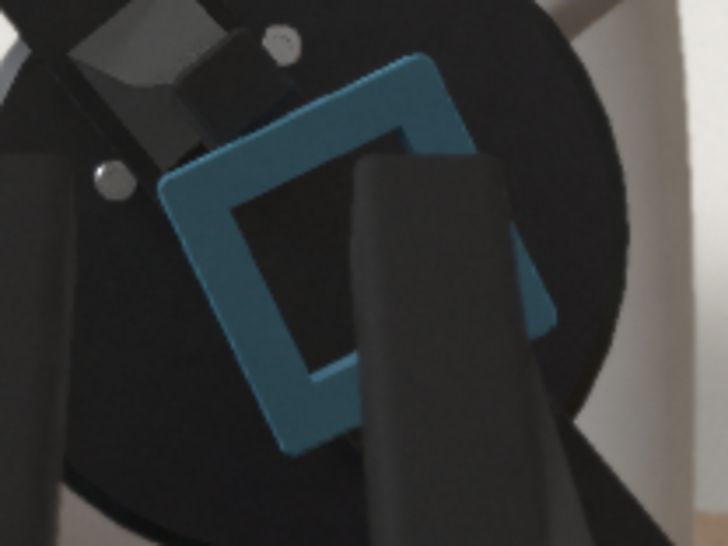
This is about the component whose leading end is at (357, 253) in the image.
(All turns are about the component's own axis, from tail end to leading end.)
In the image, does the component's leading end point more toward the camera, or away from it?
toward
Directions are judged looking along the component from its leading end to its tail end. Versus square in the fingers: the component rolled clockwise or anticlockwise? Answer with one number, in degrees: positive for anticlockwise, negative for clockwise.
-13
